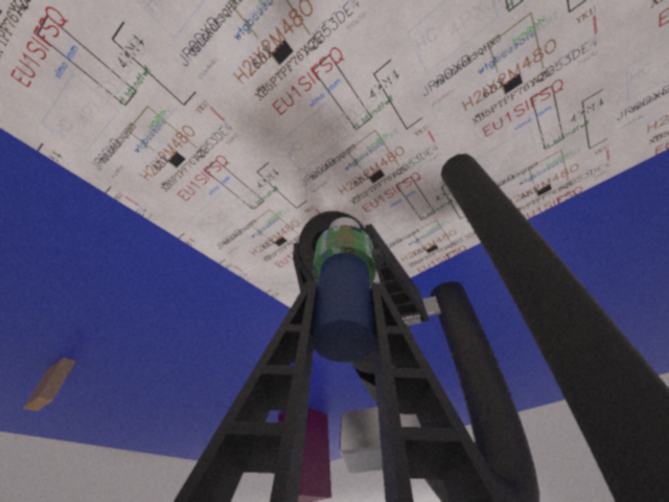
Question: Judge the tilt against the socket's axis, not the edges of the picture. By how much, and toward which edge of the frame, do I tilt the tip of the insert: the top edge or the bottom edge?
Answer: 28.3° toward the bottom edge
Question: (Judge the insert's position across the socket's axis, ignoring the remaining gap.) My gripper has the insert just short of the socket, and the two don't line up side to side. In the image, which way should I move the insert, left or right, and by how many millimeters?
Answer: Left, 12.0 mm
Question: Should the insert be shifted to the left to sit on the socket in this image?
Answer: Yes
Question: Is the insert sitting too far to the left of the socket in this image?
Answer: No
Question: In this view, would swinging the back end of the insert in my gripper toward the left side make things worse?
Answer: No
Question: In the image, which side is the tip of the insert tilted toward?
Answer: Left
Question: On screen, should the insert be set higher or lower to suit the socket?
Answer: lower
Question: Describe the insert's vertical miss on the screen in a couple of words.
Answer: Too far up
